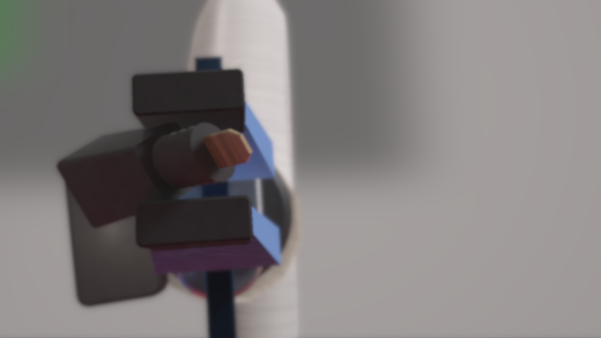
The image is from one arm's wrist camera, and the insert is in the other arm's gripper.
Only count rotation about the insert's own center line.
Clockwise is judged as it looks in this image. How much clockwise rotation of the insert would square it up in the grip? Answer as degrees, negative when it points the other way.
31.4
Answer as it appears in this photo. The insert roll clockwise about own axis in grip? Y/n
no
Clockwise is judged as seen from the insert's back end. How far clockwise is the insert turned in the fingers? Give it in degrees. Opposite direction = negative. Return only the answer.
31.4
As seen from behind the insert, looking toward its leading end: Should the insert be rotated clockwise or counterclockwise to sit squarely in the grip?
counterclockwise
